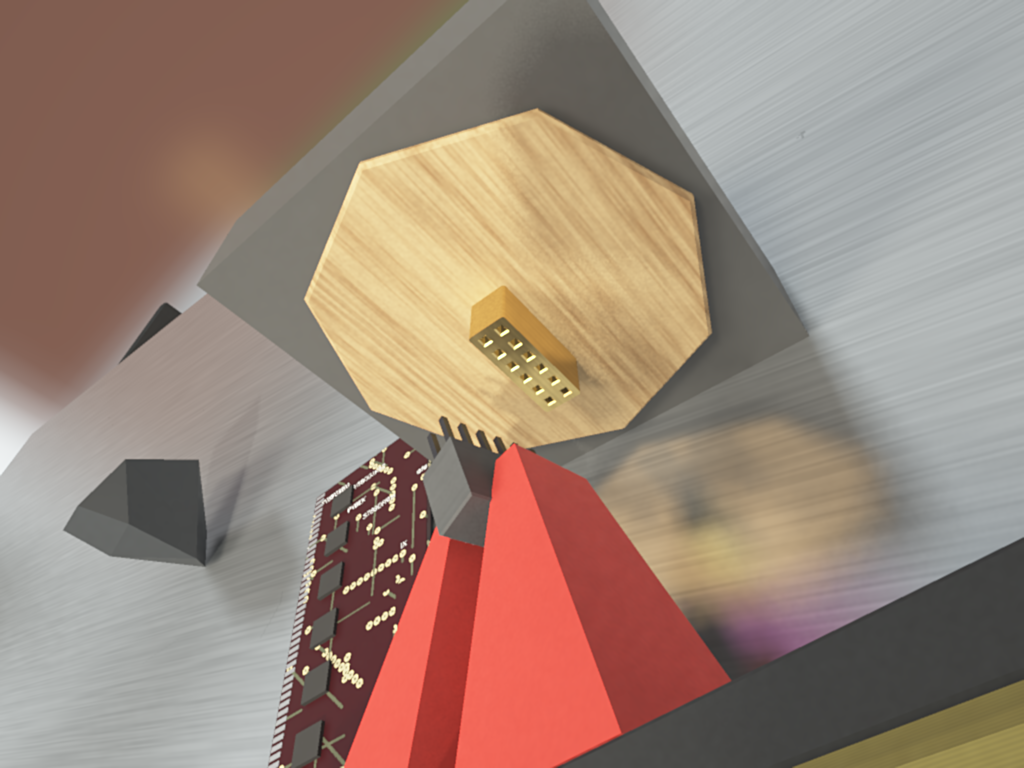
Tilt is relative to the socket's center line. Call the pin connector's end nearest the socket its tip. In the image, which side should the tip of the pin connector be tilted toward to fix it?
Right

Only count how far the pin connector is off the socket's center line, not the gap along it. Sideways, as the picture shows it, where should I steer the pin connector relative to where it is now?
Further right

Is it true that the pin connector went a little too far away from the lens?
Yes

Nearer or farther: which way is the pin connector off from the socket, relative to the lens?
Farther

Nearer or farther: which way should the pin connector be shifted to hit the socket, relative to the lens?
Nearer

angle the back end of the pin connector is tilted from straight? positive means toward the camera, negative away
+8°

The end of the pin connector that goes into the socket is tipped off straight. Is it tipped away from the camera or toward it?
away

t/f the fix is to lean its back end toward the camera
false

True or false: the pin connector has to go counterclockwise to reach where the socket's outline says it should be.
False.

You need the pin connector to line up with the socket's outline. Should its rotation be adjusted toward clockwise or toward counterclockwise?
It should be adjusted toward clockwise.
